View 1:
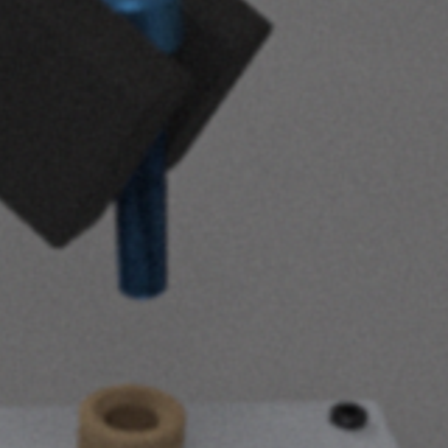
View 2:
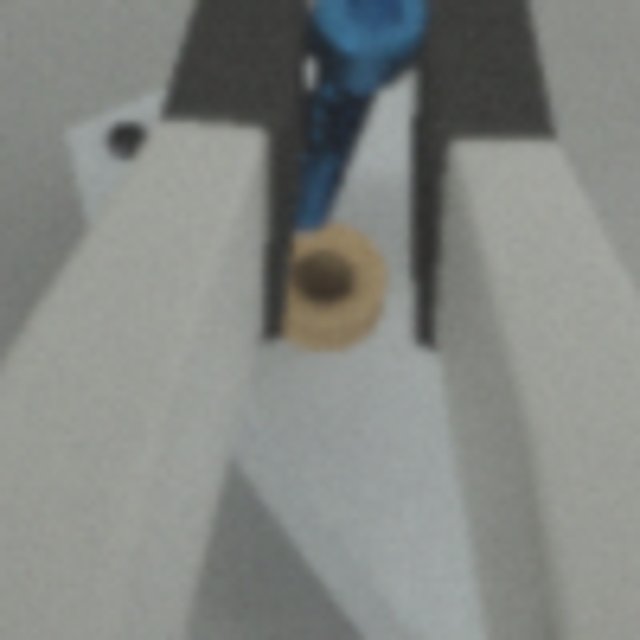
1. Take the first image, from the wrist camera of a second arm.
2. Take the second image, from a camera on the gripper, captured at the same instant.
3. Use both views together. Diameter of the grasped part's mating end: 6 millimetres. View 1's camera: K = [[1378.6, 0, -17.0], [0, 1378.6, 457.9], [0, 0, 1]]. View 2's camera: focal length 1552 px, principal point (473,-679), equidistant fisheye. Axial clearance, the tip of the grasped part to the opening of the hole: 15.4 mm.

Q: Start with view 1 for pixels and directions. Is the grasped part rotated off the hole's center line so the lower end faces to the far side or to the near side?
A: far side
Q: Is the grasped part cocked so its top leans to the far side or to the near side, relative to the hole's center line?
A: near side
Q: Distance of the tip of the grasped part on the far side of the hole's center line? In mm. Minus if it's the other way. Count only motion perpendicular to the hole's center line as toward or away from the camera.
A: 3
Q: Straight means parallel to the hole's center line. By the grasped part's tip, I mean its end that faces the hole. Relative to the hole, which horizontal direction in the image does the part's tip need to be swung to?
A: Left
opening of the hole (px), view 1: (132,410)
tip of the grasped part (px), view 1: (143,286)
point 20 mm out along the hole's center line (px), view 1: (142,260)
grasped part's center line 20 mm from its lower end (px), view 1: (138,131)
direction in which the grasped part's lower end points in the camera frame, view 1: [0.10, 0.73, 0.67]
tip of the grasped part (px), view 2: (300,210)
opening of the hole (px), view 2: (324,271)
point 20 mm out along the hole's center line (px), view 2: (326,182)
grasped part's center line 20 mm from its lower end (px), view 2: (337,109)
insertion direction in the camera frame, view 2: [-0.08, 0.88, 0.47]
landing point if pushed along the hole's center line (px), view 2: (301,277)
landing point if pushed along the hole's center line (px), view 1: (135,399)
